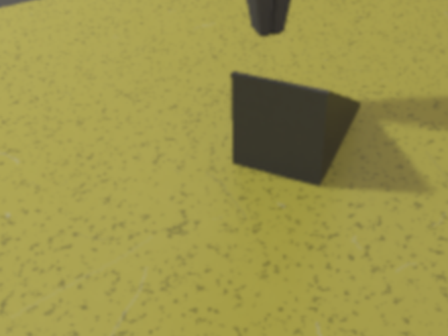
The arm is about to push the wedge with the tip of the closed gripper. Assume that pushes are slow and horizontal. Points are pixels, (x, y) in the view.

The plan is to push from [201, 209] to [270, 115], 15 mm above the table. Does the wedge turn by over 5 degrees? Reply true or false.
true
